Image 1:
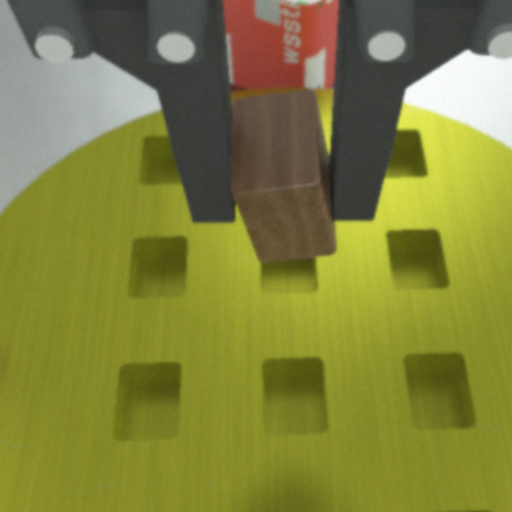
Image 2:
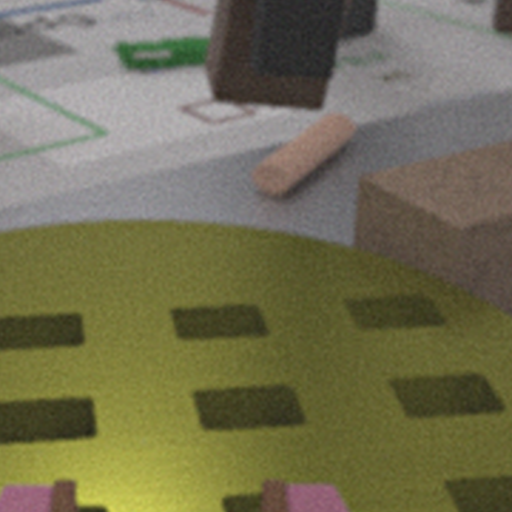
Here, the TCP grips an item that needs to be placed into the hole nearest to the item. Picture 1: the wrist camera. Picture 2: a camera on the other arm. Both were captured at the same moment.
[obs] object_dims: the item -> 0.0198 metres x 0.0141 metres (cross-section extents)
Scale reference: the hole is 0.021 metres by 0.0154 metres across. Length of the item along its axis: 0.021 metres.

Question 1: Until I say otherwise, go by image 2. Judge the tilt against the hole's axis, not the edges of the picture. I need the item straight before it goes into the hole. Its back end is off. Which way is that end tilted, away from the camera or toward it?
Toward the camera.
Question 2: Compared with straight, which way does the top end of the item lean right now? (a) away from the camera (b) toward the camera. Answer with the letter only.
b
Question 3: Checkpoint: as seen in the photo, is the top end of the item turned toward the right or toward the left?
right
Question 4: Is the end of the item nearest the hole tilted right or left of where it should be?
left
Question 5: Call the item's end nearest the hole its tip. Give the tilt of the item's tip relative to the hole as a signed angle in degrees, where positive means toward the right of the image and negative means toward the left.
-8°
